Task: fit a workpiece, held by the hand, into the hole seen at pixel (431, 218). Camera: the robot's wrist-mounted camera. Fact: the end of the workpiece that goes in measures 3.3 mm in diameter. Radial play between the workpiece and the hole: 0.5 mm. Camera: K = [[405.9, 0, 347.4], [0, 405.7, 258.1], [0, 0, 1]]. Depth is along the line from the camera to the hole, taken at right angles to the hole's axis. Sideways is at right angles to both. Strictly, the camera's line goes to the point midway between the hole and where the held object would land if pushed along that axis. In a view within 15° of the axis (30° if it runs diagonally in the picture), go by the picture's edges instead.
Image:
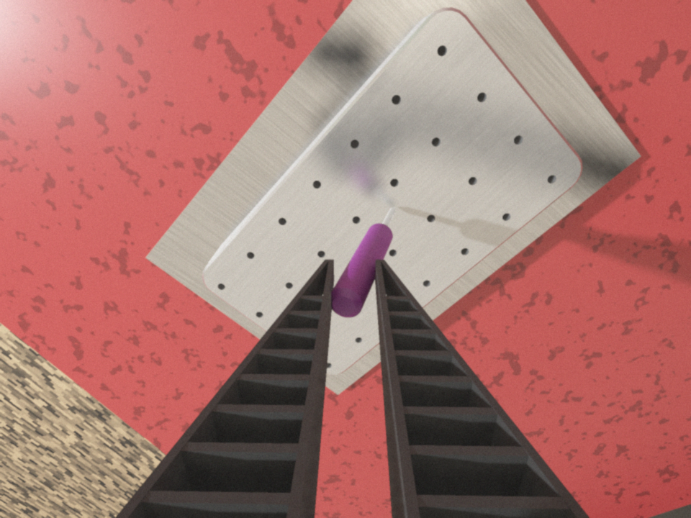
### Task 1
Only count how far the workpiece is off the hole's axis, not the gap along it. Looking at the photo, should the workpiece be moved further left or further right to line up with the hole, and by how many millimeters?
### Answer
Further right, 16 mm

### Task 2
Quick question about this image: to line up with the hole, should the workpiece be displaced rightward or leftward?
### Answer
It should be displaced rightward.

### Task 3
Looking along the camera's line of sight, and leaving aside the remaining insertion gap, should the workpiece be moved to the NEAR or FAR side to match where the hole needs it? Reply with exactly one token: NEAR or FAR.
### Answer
FAR

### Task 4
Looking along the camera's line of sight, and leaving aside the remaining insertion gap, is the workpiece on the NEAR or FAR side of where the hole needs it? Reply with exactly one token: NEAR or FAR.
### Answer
NEAR

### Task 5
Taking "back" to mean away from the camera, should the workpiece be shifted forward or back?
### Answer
back

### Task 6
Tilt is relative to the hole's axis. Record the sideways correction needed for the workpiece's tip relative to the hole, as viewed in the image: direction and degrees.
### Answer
Left, 14°

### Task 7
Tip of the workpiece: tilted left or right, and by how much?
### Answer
Right by 14°

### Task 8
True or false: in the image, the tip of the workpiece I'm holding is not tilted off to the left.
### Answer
True
